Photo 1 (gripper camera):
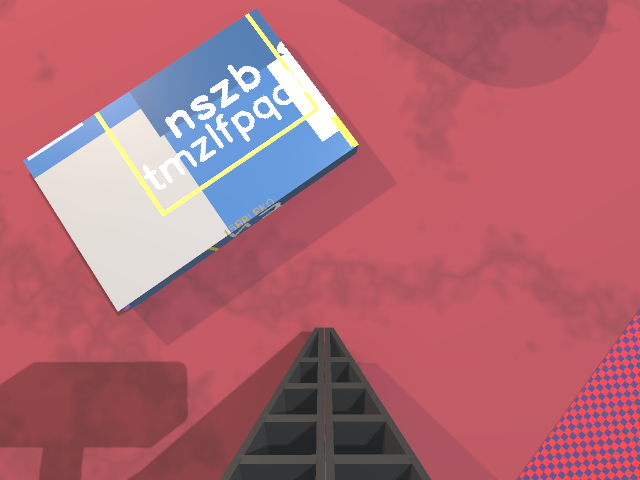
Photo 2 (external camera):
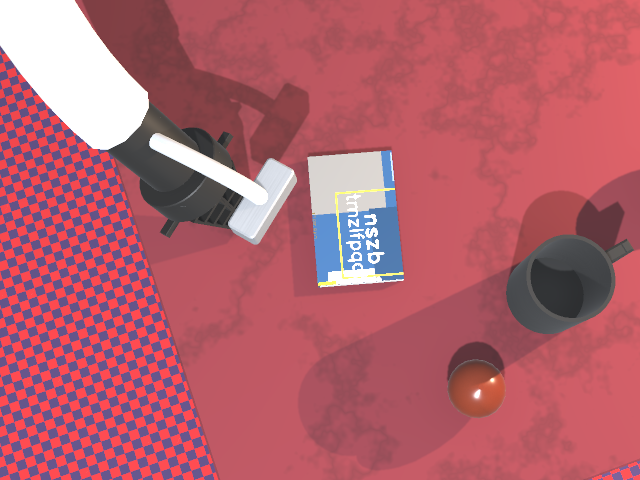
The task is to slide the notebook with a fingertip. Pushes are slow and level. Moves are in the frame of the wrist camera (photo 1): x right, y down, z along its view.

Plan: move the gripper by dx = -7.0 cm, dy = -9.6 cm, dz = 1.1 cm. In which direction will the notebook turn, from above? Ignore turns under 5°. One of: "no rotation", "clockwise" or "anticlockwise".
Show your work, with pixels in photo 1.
The push goes from (324, 342) to (173, 127).
In photo 1, it goes mostly up.
The center of mass is at (195, 156).
The push's line passes through the center of mass.
Pushing up, through the center of mass, slides it with almost no turn.
Answer: no rotation

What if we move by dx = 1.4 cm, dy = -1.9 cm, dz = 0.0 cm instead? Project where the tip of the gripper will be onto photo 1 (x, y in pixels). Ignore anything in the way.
(356, 299)
